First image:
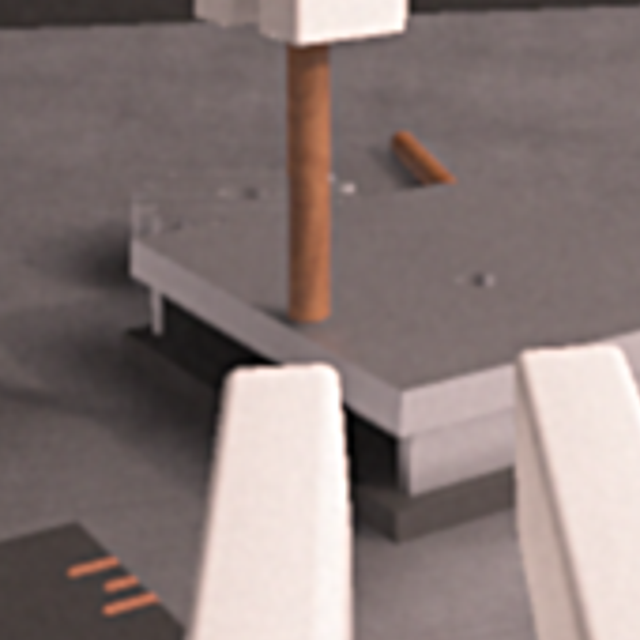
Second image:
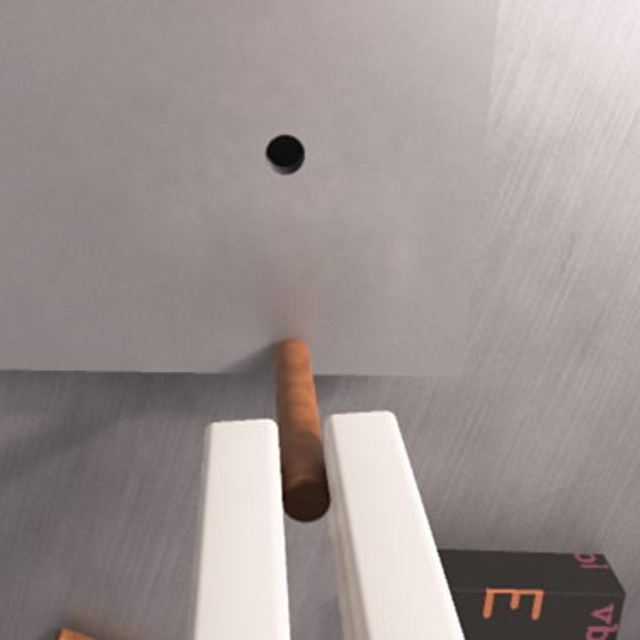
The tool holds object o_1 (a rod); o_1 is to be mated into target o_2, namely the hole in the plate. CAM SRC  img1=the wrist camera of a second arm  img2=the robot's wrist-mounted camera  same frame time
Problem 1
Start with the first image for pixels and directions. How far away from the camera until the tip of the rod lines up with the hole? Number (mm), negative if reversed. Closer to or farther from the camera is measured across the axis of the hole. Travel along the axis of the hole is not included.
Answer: 25

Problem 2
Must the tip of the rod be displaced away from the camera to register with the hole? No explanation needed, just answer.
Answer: Yes

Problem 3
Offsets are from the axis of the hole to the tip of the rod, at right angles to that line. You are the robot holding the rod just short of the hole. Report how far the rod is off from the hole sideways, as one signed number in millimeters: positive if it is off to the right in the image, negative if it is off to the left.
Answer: -31 mm

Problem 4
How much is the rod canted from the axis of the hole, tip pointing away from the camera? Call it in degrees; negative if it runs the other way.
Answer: 0
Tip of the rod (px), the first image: (308, 315)
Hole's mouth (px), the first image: (477, 279)
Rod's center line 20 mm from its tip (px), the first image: (308, 208)
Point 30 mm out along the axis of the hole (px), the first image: (483, 127)
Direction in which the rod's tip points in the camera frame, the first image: [-0.02, 0.93, 0.36]
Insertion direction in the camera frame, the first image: [-0.02, 0.93, 0.36]
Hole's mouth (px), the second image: (285, 154)
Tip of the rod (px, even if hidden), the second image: (291, 354)
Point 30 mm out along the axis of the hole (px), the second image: (290, 187)
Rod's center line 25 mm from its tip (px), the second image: (296, 402)
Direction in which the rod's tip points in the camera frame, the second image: [-0.05, -0.39, 0.92]
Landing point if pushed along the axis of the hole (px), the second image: (290, 352)
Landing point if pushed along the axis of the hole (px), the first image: (308, 321)
